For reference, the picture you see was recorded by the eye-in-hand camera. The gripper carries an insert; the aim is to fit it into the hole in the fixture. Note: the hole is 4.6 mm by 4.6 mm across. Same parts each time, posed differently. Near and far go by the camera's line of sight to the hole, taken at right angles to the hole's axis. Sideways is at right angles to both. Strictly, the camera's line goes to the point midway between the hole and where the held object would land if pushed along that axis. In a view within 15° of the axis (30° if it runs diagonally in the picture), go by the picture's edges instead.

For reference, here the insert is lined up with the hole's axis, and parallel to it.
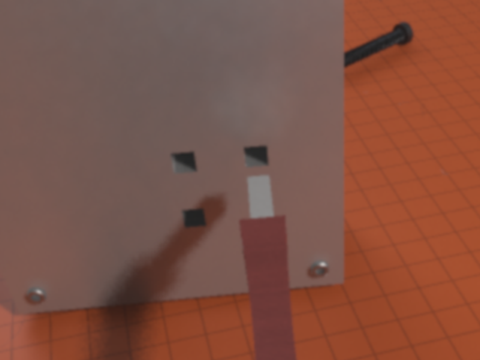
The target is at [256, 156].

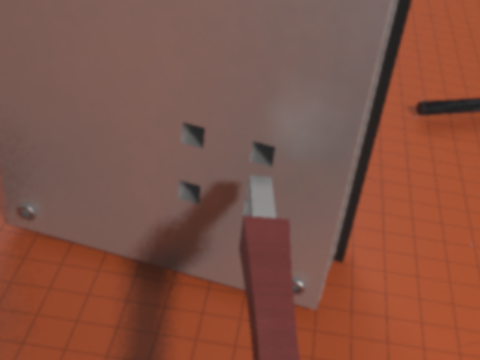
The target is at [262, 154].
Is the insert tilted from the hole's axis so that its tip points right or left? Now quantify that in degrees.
Left, 17.8 degrees

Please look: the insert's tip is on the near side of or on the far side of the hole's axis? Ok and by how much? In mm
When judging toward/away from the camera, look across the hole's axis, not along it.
Far side, 0.6 mm

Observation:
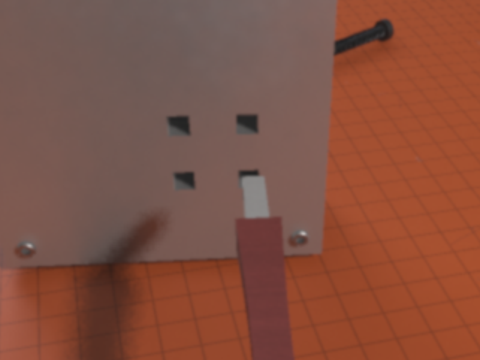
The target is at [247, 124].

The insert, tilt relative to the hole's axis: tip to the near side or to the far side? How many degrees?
0.0 degrees

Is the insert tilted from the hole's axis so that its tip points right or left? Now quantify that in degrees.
Left, 0.4 degrees

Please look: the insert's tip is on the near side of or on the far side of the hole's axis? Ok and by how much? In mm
Far side, 0.1 mm

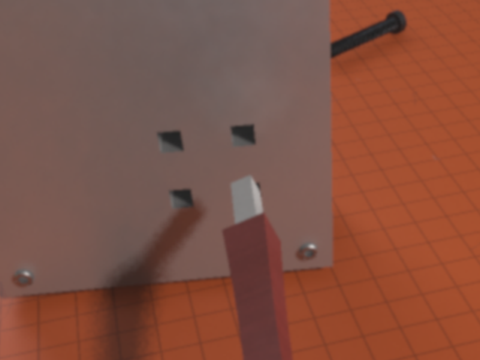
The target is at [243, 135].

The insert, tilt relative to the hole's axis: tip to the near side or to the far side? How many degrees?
Far side, 0.2 degrees

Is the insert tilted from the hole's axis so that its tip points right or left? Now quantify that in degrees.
Left, 2.0 degrees

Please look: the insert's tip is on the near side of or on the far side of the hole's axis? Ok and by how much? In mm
Far side, 3.5 mm

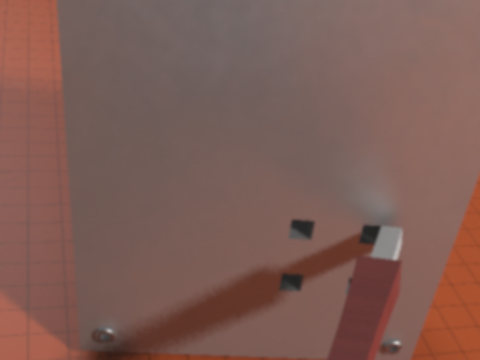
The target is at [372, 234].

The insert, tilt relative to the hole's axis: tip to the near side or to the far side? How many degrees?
Far side, 13.9 degrees

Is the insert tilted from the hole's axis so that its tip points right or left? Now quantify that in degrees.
Right, 17.0 degrees

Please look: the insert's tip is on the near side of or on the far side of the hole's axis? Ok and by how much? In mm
Near side, 0.2 mm

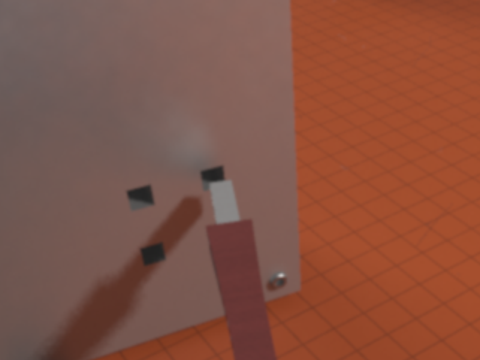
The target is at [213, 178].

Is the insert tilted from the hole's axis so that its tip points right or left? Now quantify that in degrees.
Right, 13.0 degrees

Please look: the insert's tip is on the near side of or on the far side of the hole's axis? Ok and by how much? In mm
Near side, 0.2 mm

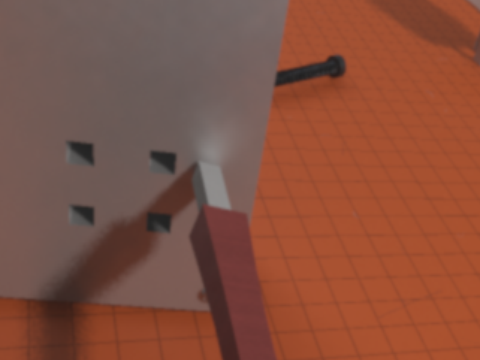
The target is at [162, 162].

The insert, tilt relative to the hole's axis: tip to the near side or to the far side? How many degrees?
Near side, 2.2 degrees

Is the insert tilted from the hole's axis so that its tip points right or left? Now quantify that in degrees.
Left, 7.8 degrees

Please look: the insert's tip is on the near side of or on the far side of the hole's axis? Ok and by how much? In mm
Far side, 1.1 mm

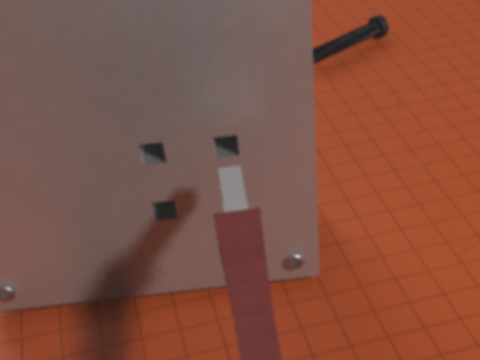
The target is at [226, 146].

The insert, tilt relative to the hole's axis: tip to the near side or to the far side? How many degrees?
Near side, 2.3 degrees

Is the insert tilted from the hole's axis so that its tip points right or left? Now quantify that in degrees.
Left, 2.4 degrees

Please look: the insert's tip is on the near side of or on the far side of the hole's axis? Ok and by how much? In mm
Near side, 0.1 mm
